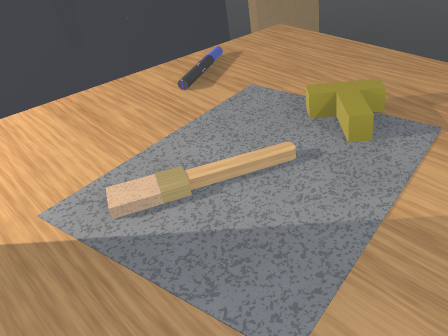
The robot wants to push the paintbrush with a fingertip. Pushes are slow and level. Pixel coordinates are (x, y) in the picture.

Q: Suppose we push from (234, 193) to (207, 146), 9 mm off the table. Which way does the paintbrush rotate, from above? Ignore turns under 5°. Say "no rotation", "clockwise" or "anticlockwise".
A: anticlockwise
